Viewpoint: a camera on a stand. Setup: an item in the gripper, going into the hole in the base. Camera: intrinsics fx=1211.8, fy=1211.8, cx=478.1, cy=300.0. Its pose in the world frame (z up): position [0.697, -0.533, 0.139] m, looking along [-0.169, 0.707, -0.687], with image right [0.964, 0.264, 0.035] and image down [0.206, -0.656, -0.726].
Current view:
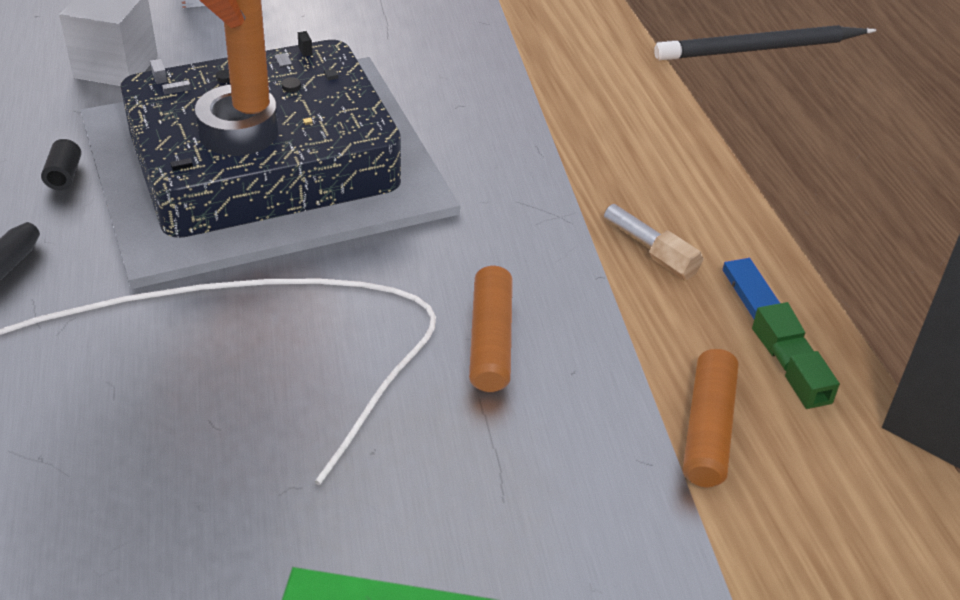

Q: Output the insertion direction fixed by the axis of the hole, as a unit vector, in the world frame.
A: [0.00, 0.00, -1.00]
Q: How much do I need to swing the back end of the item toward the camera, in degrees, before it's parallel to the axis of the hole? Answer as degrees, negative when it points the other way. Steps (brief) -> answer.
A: Tip at [251, 107]
30 mm back along its center line: [245, 37]
If it were straight, that would be at [244, 39]
The difference has a component of 1.9 px away from the camera
At about 1.42 px/mm, that's 1.9 / 1.42 = 1.3 mm
Its back end leans asin(1.3 / 30) = 2° that way, so its tip points toward the camera
Answer: 2
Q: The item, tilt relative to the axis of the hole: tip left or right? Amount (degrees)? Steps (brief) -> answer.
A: Tip at [251, 107]
30 mm back along its center line: [245, 37]
If it were straight, that would be at [244, 39]
The difference has a component of 1.2 px right
At about 2.72 px/mm, that's 1.2 / 2.72 = 0.4 mm
Its back end leans asin(0.4 / 30) = 1° that way, so its tip points left
Answer: 1 degree left
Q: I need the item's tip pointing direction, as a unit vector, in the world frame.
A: [0.01, -0.05, -1.00]
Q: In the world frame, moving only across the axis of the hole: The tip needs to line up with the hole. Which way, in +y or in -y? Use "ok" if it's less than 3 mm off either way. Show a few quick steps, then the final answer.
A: Move right ≈ -6.1 mm, along [0.89, 0.46, 0.00]
Move away from the camera ≈ 2.0 mm, along [-0.46, 0.89, 0.00]
y: -6.1 × 0.46 + 2.0 × 0.89 = -1.0 mm
Answer: ok
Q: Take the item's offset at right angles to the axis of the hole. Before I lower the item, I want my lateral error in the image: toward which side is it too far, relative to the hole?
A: The right.
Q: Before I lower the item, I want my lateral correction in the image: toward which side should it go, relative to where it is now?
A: The left.
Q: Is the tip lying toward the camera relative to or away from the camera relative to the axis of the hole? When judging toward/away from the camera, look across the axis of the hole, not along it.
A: toward
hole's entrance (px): [235, 106]
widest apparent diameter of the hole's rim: 47 px
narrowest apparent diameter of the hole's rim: 26 px
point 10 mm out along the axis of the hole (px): [232, 84]
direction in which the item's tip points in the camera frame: [-0.04, 0.76, 0.65]
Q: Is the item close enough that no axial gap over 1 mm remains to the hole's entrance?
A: yes
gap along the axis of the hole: 0.4 mm
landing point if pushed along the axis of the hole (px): [251, 107]
